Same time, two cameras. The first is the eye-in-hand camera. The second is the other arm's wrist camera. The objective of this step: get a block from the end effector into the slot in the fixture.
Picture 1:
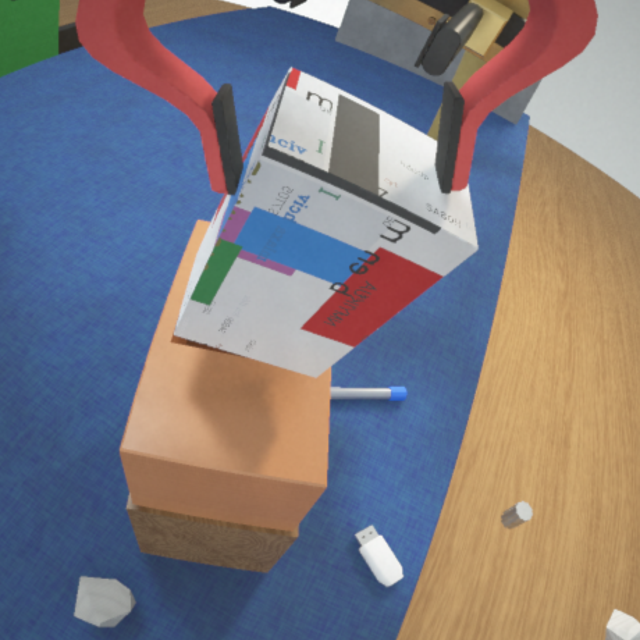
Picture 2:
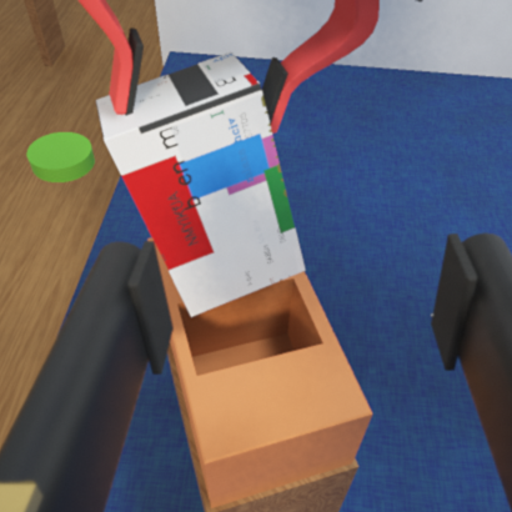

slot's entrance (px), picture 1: x=251, y=318
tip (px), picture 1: x=254, y=314
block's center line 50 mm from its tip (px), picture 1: x=316, y=233
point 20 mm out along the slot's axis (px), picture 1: x=259, y=284
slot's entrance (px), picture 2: x=248, y=323
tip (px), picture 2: x=238, y=269
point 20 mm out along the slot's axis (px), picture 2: x=249, y=296
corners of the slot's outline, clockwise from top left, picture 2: x=177, y=303, x=293, y=278, x=323, y=343, x=196, y=376
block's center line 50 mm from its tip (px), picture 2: x=204, y=177
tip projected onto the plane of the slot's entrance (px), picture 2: x=238, y=297
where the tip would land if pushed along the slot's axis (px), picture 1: x=246, y=348
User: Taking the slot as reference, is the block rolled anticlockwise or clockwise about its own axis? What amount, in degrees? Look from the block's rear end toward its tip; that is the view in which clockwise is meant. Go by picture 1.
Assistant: anticlockwise, 1°
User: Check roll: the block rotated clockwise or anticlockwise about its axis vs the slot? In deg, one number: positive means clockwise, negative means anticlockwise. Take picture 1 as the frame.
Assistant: -1
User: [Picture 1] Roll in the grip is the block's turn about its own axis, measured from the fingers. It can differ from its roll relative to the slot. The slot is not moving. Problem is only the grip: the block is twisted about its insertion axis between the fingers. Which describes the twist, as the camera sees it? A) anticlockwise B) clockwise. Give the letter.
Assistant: B
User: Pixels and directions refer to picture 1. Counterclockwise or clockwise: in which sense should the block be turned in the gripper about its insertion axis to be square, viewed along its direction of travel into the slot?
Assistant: Counterclockwise
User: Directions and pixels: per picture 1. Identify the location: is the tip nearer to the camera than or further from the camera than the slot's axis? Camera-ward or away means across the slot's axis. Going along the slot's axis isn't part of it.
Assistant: nearer
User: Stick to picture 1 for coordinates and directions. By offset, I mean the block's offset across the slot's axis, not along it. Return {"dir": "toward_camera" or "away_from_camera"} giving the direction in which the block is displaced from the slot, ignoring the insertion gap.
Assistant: {"dir": "toward_camera"}
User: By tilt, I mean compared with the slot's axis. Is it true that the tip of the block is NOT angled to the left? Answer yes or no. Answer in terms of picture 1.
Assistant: no
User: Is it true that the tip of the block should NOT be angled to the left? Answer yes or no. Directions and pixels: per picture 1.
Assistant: yes
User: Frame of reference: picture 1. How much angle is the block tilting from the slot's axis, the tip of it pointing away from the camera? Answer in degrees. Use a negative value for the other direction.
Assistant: 10
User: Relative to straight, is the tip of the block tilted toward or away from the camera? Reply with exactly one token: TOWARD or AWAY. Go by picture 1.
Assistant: AWAY
